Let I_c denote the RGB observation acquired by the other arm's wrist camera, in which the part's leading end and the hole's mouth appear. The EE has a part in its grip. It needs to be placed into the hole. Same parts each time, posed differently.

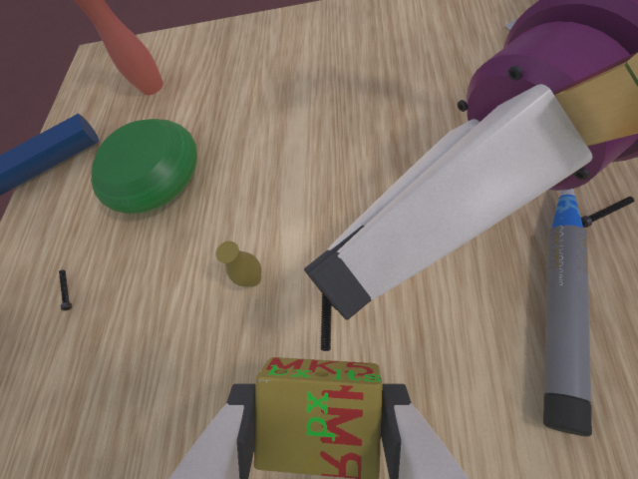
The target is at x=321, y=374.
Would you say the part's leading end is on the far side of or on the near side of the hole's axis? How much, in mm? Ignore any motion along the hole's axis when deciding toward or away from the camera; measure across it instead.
near side, 2.6 mm
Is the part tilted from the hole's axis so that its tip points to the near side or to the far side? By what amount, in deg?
far side, 2°
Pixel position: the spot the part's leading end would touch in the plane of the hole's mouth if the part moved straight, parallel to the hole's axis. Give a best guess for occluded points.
x=324, y=376

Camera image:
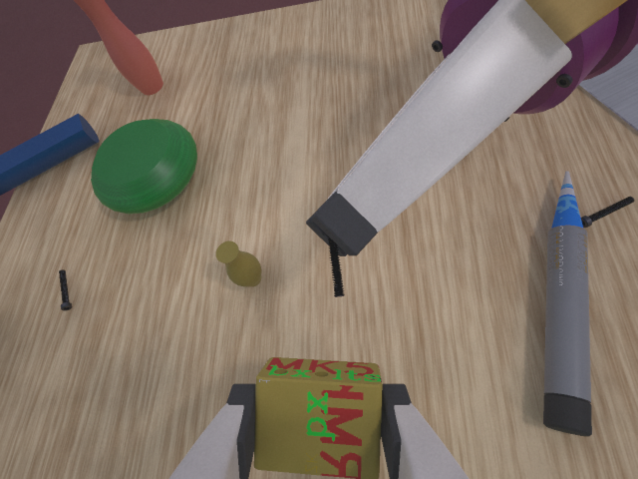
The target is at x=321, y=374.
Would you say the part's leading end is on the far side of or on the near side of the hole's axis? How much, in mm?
near side, 5.8 mm
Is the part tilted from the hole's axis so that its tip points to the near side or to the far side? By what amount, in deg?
near side, 2°
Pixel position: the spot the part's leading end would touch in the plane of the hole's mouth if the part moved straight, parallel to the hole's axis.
x=337, y=380

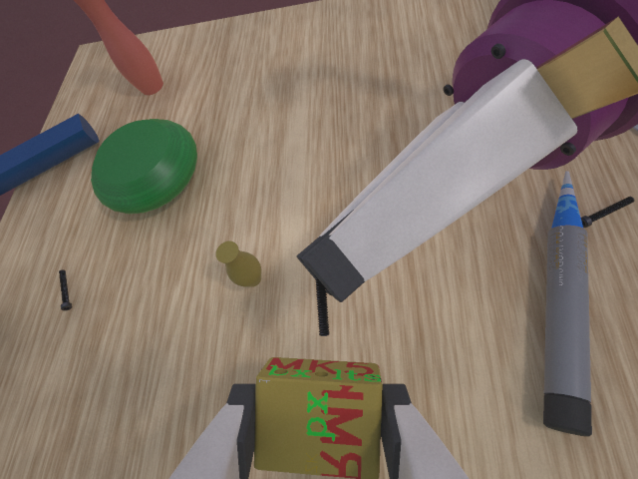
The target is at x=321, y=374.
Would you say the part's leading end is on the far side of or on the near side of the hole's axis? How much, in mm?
near side, 3.6 mm
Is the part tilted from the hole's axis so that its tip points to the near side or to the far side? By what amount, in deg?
far side, 2°
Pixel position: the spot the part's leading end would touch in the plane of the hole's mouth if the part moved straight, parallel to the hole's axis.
x=323, y=377

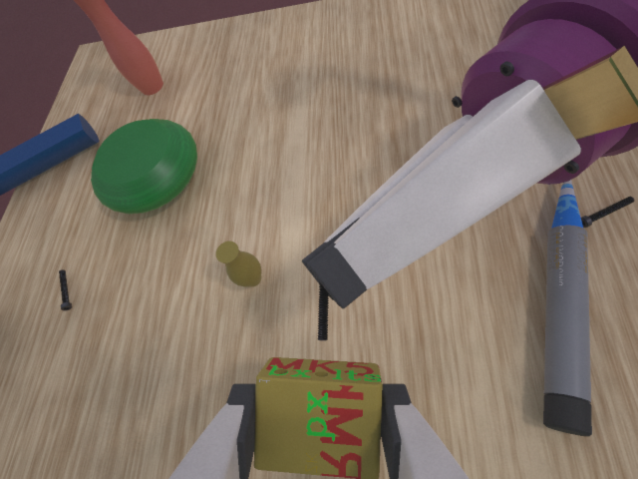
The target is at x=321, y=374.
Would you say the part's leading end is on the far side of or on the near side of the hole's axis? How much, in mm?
0.0 mm
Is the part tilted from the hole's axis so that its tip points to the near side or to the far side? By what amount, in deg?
0°
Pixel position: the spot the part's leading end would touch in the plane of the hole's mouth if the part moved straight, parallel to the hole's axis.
x=321, y=374

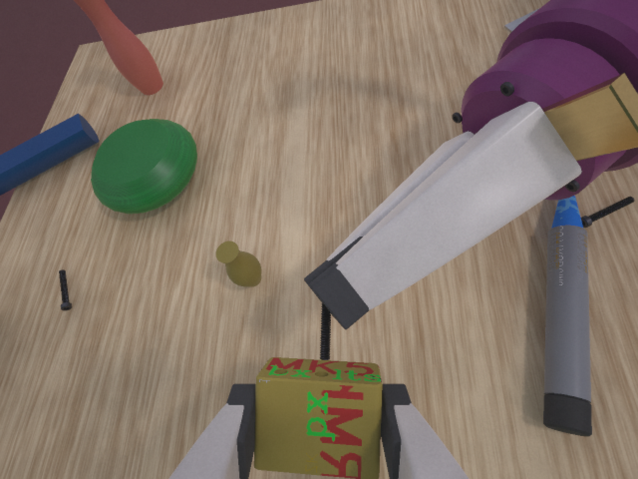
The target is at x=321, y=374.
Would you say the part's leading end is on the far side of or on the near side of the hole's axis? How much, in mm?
far side, 0.5 mm
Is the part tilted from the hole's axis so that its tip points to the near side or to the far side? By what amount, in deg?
0°
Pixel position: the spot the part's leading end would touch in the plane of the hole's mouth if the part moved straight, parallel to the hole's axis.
x=324, y=373

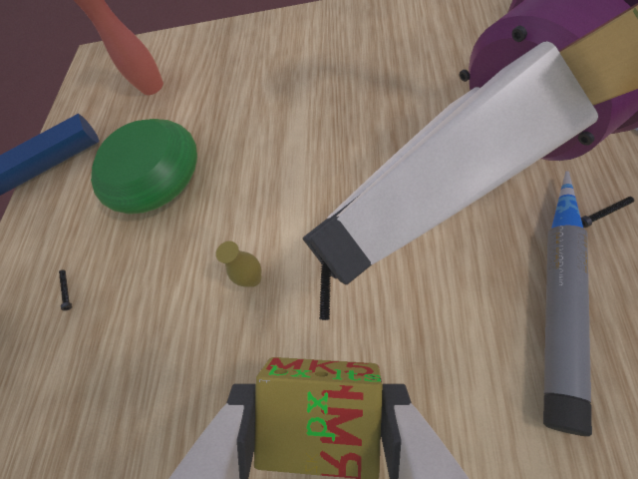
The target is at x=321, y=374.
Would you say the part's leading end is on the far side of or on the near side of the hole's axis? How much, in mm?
near side, 6.5 mm
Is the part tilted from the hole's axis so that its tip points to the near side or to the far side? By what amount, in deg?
0°
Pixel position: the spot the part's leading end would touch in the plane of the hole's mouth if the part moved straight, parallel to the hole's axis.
x=322, y=380
